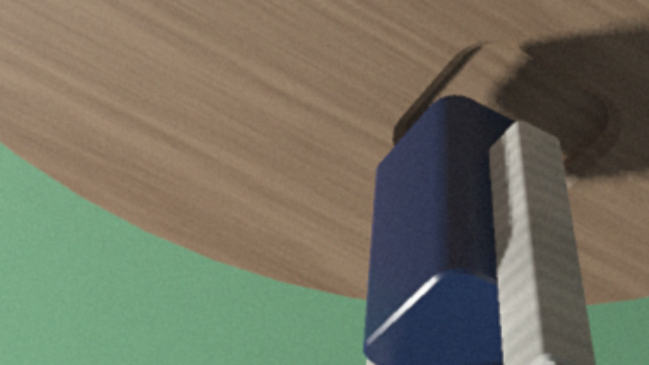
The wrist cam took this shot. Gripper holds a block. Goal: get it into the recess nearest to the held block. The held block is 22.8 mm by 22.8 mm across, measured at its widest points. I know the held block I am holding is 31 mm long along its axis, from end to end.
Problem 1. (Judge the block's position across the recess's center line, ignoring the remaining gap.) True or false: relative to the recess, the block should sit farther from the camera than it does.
True

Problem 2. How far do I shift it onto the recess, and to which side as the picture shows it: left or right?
6 mm to the right

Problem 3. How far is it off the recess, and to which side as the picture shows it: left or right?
6 mm to the left

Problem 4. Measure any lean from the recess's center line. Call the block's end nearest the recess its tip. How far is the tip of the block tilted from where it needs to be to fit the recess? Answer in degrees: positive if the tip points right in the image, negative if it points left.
-3.0°

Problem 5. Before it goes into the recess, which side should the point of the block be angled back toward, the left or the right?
It should be angled back toward the right.

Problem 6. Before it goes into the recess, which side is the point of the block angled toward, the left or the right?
It's angled toward the left.

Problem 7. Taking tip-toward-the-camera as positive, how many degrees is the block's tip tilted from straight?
3.2 degrees
